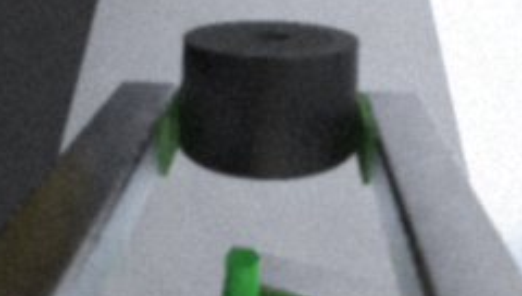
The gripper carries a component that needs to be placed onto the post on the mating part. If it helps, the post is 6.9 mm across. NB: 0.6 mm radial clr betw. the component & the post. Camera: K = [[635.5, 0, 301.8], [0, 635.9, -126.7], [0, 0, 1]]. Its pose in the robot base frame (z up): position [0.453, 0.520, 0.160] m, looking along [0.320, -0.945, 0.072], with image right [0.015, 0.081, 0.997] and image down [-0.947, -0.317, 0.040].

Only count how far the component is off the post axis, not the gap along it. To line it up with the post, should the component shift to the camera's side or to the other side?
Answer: the camera's side
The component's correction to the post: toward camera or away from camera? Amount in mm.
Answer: Toward camera, 3 mm.
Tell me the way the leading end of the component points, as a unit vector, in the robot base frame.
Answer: [-0.96, -0.27, 0.00]
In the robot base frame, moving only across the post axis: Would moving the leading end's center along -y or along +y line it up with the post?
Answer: +y
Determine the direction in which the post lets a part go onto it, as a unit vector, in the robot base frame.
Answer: [-0.95, -0.32, -0.01]
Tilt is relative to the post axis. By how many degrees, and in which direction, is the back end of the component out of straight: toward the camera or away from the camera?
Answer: 3°, away from the camera
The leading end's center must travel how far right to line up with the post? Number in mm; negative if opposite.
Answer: -4
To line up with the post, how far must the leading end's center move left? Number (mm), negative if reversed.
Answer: +4
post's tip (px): [242, 257]
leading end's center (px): [267, 144]
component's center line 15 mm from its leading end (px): [270, 70]
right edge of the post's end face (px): [259, 257]
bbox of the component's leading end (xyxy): [178, 115, 356, 182]
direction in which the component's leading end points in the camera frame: [-0.03, 1.00, -0.05]
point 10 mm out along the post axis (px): [244, 207]
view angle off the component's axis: 70 degrees
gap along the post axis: 22 mm
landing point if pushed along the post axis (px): [263, 249]
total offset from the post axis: 5 mm
